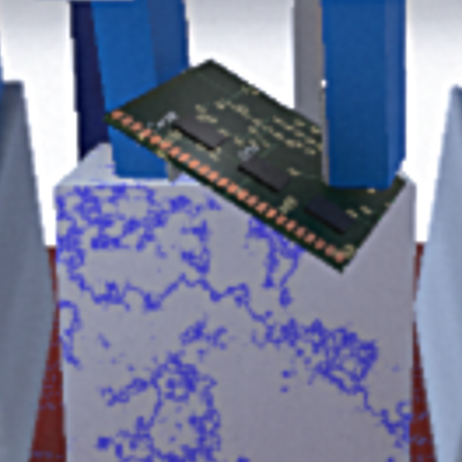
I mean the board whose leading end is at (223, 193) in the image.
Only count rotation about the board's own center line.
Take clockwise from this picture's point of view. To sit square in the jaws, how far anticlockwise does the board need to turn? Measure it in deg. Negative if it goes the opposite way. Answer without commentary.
31
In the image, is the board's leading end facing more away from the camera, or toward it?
Toward
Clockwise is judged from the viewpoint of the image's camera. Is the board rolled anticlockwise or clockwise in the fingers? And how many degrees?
31° clockwise
